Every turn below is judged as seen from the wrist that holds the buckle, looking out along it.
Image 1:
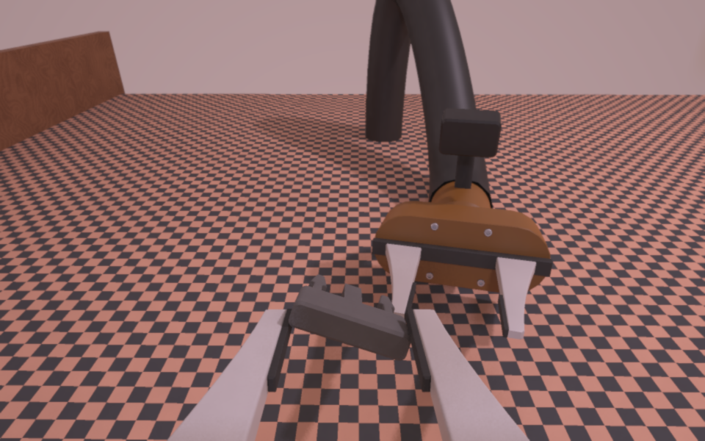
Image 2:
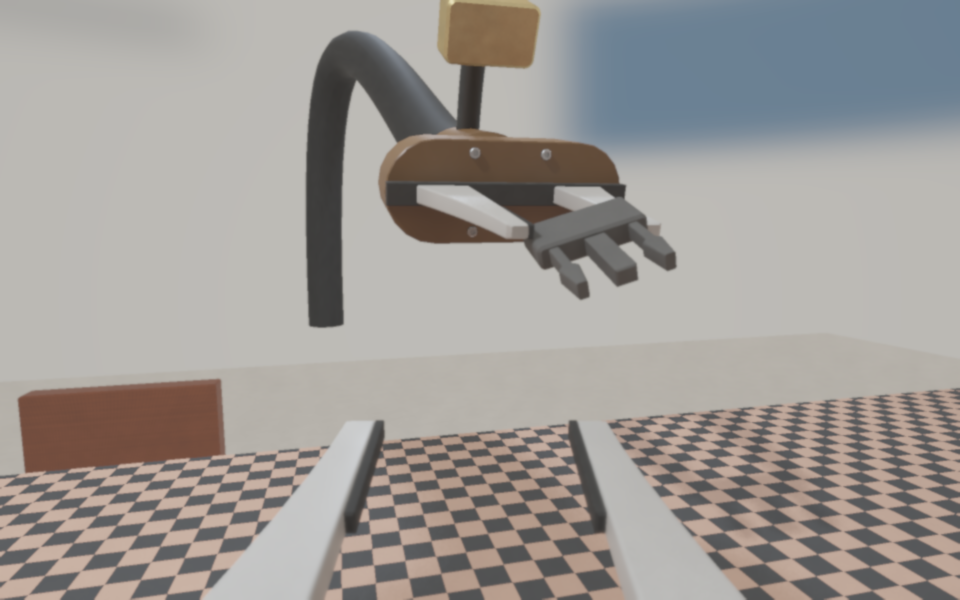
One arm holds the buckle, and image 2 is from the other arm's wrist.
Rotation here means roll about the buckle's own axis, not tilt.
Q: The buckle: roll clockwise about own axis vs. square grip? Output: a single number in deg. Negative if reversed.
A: 18
